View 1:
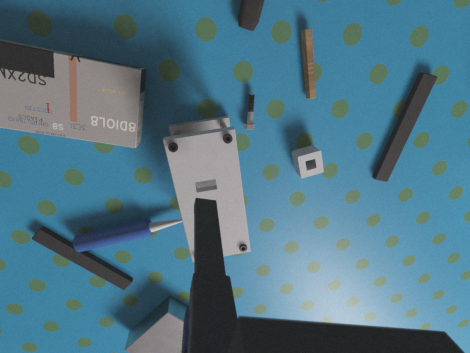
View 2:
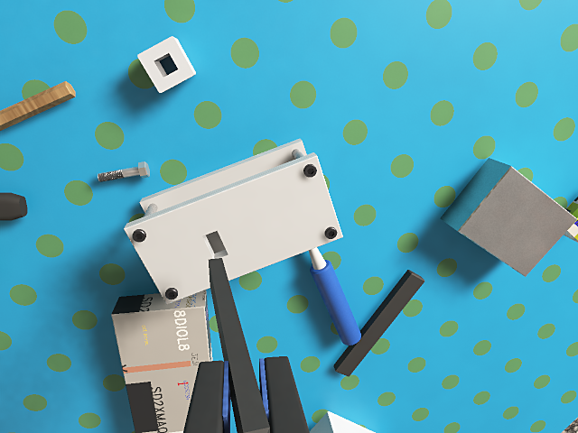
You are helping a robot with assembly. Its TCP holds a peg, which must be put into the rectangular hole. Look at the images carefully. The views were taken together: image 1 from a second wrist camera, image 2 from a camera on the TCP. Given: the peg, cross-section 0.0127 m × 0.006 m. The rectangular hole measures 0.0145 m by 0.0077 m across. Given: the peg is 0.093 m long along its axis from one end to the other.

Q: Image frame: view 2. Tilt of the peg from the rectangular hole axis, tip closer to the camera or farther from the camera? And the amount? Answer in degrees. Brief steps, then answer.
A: If it were straight, the peg would be seen about 29° from end-on
It's seen about 27° from end-on
Its back end leans 29 - 27 = 2° closer to the camera, so its tip points farther from the camera
Answer: farther, 2°
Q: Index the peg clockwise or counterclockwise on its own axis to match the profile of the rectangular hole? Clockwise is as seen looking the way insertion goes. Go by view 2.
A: counterclockwise
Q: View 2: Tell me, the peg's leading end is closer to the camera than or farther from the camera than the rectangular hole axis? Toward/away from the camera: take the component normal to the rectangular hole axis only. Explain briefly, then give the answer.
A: View 2: tip at (215, 270), rectangular hole at (215, 245)
View 1: tip at (205, 202), rectangular hole at (206, 185)
Let g be the gap along the axis, d the offset away from view 2's camera, and s the offset to the right in view 2
s ≈ 0.6 mm
In view 2 it looks 11.2 mm out along the axis: 0.43 g + 0.9 d = 11.2
In view 1 it looks 9.9 mm out along the axis: 0.41 g - 0.29 d + 0.87 s = 9.9
Solving: g = 23.7 mm, d = 1.1 mm
Answer: farther
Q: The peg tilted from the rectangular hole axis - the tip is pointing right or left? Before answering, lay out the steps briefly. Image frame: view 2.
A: Tip at (215, 270)
50 mm back along its center line: (231, 338)
If it were straight, that would be at (212, 346)
The difference has a component of 18.2 px right
At about 3.1 px/mm, that's 18.2 / 3.1 = 5.9 mm
Its back end leans asin(5.9 / 50) = 7° that way, so its tip points left
Answer: left
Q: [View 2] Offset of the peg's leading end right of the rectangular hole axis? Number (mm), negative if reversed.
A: 0.6
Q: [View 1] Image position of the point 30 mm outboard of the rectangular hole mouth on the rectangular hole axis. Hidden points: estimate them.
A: (207, 206)
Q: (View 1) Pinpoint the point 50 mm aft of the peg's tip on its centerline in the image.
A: (209, 264)
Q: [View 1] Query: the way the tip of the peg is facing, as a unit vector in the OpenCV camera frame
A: [-0.13, -0.51, 0.85]
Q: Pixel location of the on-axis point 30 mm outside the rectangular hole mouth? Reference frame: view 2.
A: (214, 275)
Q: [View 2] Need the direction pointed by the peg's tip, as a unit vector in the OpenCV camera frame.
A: [-0.26, -0.31, 0.91]
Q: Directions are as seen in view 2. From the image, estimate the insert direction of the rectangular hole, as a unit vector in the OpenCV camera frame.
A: [-0.14, -0.36, 0.92]
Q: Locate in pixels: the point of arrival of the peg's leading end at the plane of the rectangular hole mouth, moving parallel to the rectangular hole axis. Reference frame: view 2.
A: (216, 247)
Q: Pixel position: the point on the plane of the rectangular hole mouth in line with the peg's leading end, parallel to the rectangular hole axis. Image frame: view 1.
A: (204, 186)
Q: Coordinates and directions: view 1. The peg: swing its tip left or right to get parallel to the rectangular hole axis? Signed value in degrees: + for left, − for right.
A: -1
